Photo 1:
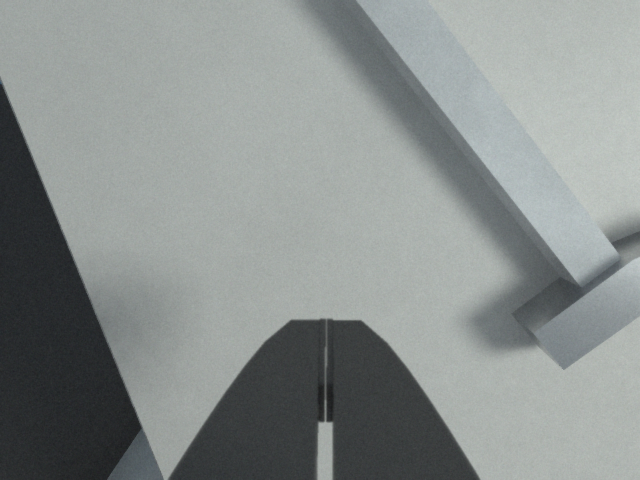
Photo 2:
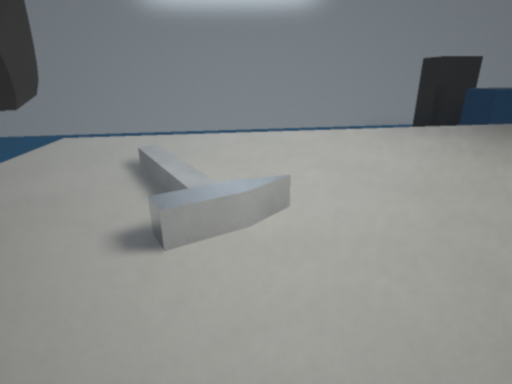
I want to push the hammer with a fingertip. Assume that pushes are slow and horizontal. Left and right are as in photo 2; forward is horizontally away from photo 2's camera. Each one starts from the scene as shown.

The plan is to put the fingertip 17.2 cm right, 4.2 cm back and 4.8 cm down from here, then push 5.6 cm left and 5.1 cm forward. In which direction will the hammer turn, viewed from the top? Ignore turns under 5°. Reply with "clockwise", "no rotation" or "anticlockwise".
anticlockwise

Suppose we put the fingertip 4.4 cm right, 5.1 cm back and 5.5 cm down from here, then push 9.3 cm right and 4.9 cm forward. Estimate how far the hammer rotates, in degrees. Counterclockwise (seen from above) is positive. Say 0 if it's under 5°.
49

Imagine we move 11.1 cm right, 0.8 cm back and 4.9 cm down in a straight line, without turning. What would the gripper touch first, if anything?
The hammer
